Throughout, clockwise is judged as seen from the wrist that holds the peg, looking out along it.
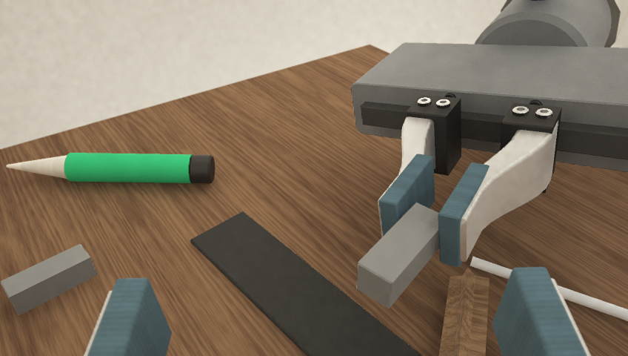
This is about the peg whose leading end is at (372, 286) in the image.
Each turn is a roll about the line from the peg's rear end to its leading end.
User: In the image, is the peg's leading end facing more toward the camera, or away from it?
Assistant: Toward

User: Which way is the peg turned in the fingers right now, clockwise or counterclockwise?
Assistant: Counterclockwise
